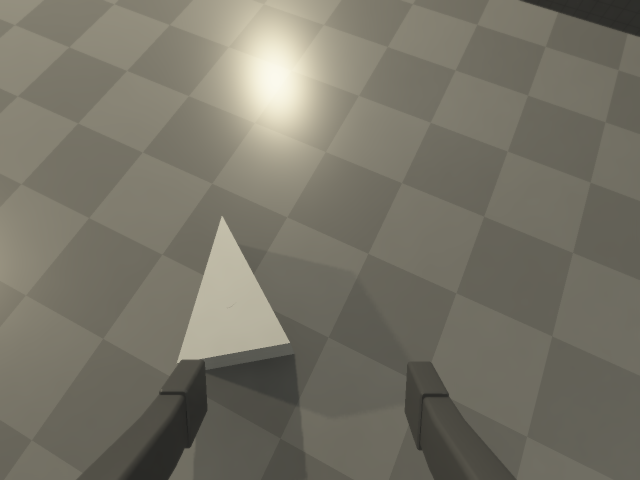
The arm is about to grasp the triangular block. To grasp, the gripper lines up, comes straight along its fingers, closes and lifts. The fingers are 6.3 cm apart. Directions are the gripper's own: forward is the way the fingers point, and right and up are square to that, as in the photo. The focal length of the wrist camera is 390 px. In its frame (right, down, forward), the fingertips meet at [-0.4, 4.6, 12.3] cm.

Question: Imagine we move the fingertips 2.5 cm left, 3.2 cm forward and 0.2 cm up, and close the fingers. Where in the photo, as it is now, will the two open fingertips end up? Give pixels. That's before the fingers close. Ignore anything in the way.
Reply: [166, 333] and [325, 335]

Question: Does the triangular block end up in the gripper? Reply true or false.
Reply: false

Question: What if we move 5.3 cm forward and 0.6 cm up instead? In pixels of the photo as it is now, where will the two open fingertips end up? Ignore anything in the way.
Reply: [239, 306] and [380, 308]

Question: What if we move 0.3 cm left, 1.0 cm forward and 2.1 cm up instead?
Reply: [203, 310] and [393, 312]

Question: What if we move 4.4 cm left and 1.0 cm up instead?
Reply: [64, 354] and [266, 356]

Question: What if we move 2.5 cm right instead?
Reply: [285, 386] and [484, 388]

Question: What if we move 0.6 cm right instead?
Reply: [226, 385] and [425, 387]

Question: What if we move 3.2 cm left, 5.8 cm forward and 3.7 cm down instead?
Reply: [178, 385] and [309, 386]

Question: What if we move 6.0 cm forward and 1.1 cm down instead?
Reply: [244, 334] and [377, 335]

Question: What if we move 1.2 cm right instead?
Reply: [243, 386] and [442, 387]
